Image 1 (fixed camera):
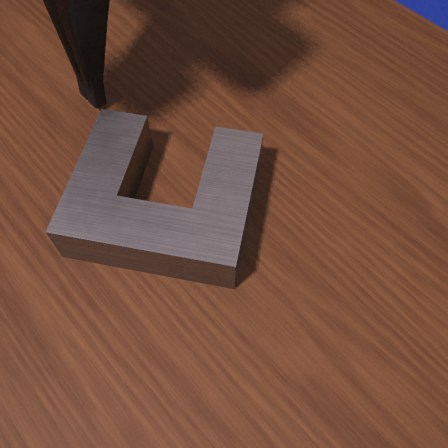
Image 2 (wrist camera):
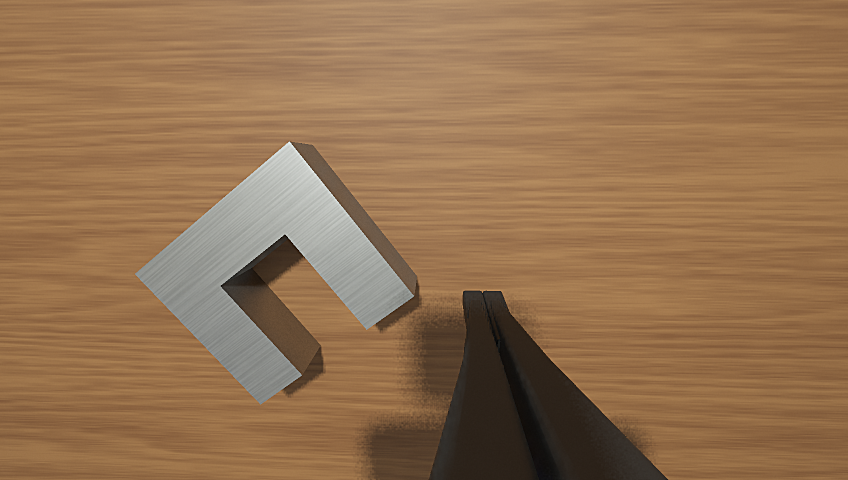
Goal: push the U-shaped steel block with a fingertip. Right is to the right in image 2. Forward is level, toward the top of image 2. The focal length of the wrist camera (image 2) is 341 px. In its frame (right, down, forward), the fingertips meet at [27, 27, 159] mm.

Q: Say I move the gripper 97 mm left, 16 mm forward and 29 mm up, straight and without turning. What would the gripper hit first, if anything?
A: The U-shaped steel block
